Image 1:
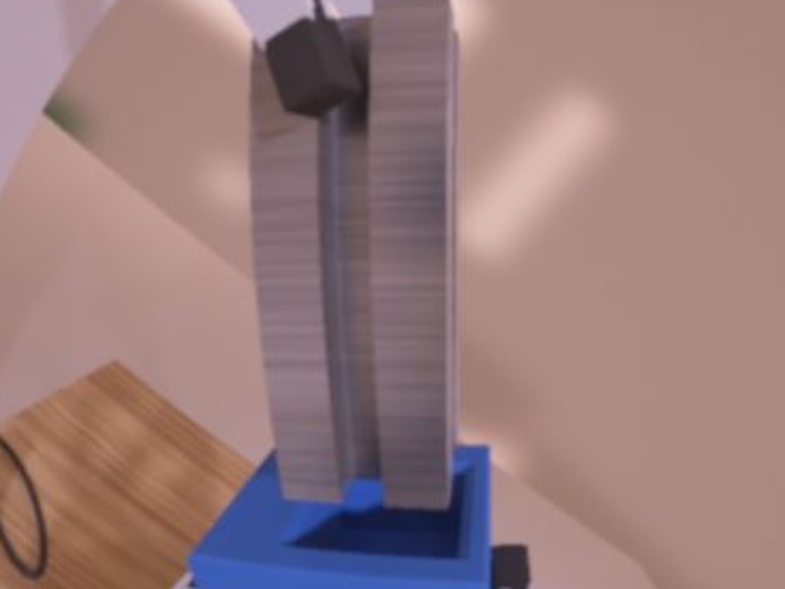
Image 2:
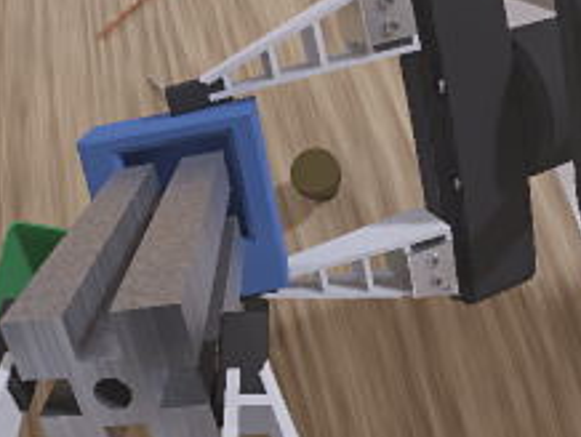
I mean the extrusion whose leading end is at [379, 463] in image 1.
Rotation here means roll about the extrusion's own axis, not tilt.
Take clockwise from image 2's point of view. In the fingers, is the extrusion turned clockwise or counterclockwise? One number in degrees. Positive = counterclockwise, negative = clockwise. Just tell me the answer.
11
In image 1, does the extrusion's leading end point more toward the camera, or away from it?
Away
